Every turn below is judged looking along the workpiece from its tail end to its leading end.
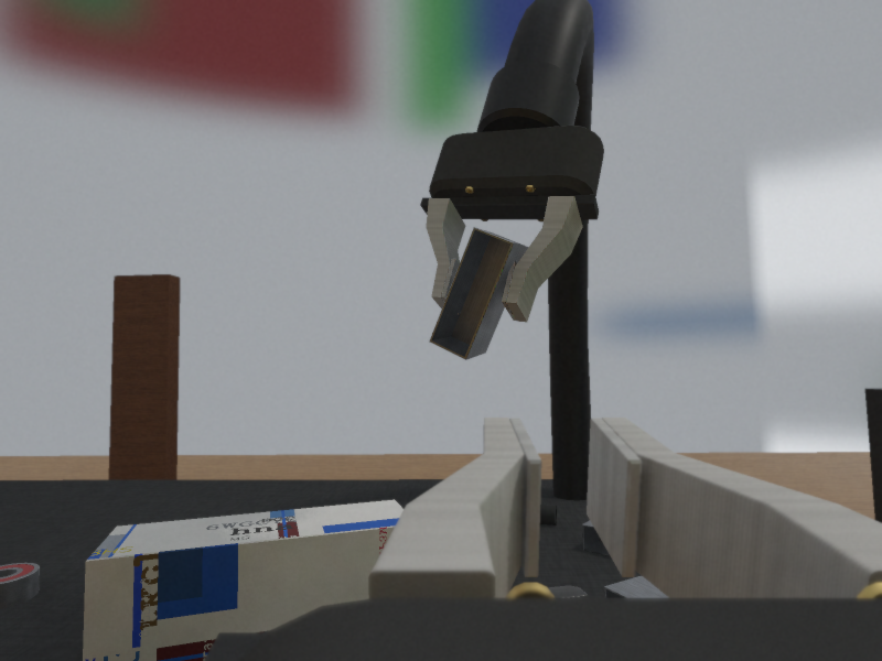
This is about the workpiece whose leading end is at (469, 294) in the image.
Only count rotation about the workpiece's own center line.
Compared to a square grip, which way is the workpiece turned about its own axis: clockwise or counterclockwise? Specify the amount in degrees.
counterclockwise, 19.2 deg
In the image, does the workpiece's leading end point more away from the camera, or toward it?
toward
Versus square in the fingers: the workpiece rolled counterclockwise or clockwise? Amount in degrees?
counterclockwise, 19.2 deg
